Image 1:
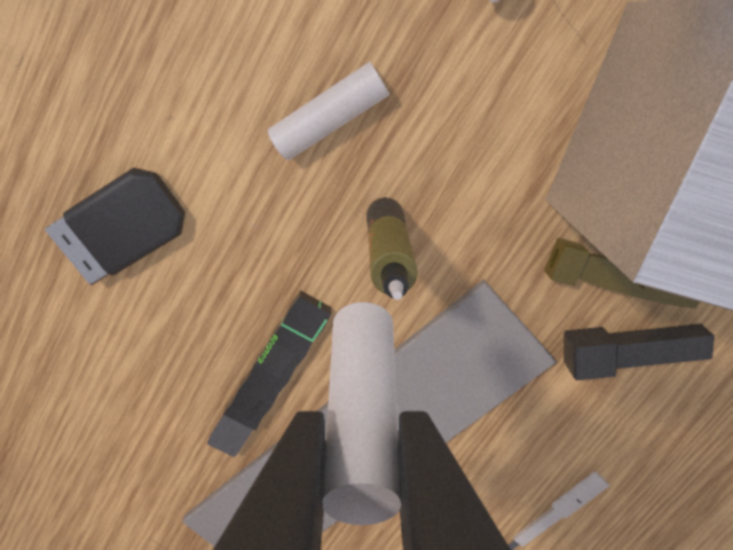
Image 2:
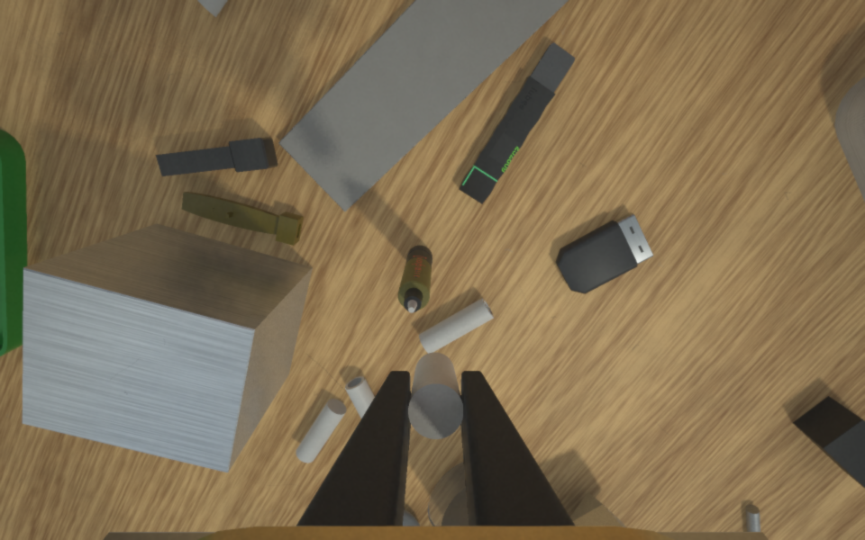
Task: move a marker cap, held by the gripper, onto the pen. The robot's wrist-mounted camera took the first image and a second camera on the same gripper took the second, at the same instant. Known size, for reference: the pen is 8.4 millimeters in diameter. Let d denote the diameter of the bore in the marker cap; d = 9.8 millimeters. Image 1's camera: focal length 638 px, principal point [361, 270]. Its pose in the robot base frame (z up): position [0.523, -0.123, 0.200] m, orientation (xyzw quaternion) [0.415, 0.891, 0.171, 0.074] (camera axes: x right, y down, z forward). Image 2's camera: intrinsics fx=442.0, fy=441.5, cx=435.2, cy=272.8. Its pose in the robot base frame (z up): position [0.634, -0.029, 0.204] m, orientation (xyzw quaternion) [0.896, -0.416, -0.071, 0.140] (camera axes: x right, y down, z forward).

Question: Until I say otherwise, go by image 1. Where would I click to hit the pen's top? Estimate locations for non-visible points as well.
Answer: [397, 295]
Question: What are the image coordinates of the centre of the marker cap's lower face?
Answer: [363, 323]
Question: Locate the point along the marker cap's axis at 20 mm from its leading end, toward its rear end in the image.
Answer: [362, 391]
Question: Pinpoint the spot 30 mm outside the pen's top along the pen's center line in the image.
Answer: [405, 345]
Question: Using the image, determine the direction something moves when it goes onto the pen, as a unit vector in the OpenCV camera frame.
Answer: [-0.01, -0.37, 0.93]
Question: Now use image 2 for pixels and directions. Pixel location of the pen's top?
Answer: [411, 310]
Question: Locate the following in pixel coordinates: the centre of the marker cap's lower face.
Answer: [434, 371]
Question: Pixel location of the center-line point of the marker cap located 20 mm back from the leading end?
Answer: [435, 386]
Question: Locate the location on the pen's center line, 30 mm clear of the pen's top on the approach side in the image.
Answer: [406, 342]
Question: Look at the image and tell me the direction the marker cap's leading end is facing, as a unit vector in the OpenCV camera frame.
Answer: [-0.01, 0.01, 1.00]
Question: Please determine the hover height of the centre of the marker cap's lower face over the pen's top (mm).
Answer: 35.2
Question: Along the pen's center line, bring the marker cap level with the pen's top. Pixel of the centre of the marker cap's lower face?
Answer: [435, 328]
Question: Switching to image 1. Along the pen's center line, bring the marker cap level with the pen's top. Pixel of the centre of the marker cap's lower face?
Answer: [361, 268]
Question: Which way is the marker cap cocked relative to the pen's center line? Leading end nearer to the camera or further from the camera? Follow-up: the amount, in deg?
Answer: 18 degrees nearer
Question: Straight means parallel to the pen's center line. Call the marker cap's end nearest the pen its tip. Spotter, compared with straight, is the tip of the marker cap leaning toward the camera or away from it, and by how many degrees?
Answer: Toward the camera, 18°
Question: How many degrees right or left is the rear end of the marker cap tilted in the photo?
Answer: 3° left.
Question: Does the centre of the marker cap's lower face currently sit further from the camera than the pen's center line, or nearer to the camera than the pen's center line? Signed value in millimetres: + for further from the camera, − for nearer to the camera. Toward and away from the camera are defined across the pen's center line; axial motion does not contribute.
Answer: -9.5
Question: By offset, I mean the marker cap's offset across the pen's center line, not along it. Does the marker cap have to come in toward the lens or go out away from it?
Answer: out
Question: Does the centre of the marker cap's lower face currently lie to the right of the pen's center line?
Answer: no
